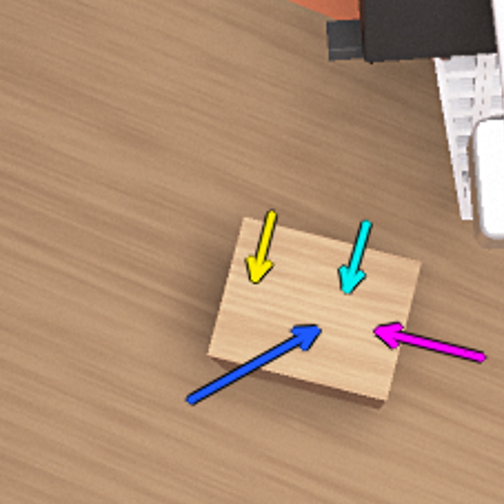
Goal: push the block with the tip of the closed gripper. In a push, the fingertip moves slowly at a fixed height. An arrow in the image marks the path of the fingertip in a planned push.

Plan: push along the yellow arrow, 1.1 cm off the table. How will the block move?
It slides, and turns counterclockwise by about 15° (seen from above).
